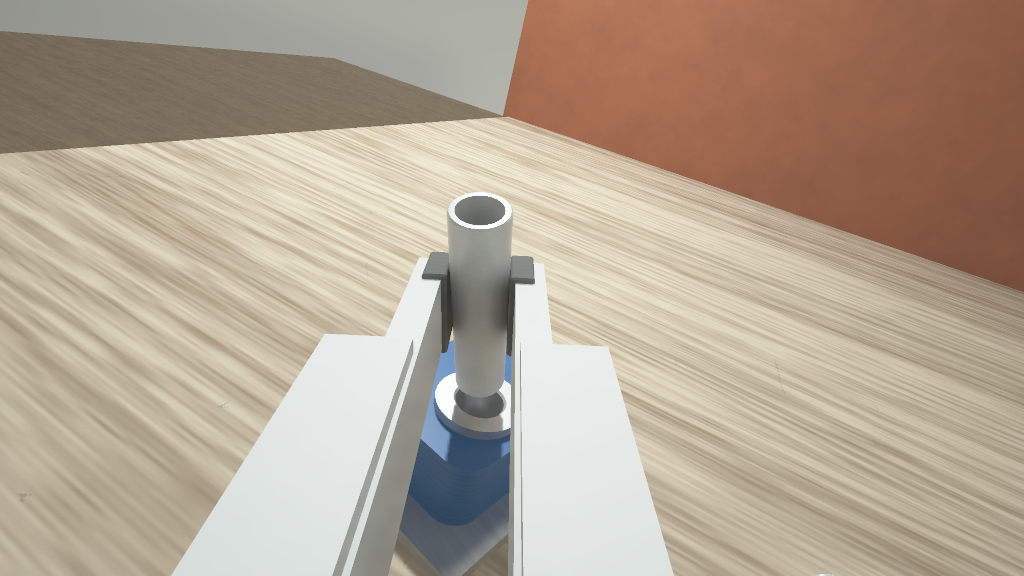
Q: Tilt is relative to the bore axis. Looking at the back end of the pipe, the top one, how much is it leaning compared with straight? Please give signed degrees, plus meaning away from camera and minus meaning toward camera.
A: -17.5°
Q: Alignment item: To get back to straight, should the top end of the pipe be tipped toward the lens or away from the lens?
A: The top end should be tipped 17.5° away from the lens.
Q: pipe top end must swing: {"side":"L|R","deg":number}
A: {"side":"R","deg":8.6}
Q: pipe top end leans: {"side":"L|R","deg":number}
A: {"side":"L","deg":8.6}
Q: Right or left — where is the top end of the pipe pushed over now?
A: It is pushed over to the left.
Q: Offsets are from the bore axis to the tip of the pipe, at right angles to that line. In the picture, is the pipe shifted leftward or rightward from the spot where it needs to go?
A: It's shifted leftward.
